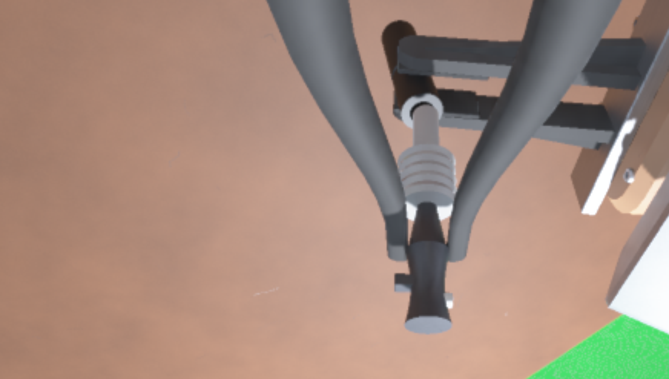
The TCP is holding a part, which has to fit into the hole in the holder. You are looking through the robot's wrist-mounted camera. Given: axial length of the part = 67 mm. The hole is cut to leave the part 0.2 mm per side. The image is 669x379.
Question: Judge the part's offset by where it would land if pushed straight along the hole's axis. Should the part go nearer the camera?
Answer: No
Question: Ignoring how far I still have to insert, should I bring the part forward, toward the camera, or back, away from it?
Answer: I should bring it back.
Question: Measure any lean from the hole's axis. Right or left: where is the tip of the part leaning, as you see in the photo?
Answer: right
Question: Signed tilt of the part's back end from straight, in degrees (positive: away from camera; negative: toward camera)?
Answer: +9°
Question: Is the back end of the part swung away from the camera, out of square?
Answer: Yes
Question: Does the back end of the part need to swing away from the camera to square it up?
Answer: No
